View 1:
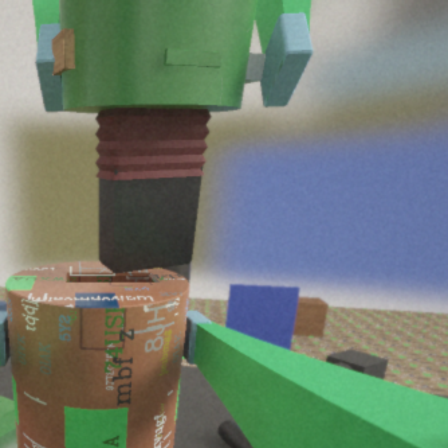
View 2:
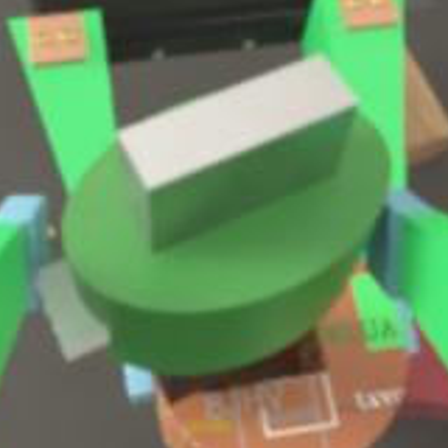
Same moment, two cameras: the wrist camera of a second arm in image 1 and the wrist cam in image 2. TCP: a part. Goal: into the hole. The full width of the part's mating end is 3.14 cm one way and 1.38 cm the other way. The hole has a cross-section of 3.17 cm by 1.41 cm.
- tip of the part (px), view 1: [144, 263]
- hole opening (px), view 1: [111, 277]
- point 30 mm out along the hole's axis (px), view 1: [113, 192]
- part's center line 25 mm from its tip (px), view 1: [148, 192]
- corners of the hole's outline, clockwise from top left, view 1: [69, 273], [149, 272], [156, 281], [68, 282]
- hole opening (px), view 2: [260, 354]
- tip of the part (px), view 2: [213, 356]
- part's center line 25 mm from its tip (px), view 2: [217, 316]
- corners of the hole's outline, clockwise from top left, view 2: [195, 337], [313, 319], [326, 372], [203, 391]
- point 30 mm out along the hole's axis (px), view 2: [272, 320]
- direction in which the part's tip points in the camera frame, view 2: [-0.02, 0.53, 0.85]
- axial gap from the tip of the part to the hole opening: 5.2 mm
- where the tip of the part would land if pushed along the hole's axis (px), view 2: [212, 361]
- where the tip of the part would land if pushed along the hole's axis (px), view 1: [143, 277]
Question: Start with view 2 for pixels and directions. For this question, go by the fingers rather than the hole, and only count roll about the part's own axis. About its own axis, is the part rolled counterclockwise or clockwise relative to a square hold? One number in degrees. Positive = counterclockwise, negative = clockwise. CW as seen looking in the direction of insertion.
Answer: 25
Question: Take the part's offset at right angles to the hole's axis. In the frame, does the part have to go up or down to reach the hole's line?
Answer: It has to go up in the frame.
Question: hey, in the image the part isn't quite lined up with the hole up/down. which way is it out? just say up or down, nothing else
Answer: down
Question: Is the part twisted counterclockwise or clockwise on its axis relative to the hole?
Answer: counterclockwise
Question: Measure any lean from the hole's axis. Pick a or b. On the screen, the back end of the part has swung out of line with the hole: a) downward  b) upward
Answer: b
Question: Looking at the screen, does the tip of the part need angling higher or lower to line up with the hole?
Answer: Higher
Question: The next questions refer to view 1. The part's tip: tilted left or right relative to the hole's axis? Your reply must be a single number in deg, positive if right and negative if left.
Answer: 0
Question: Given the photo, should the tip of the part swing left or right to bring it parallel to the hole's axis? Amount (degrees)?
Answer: 0°
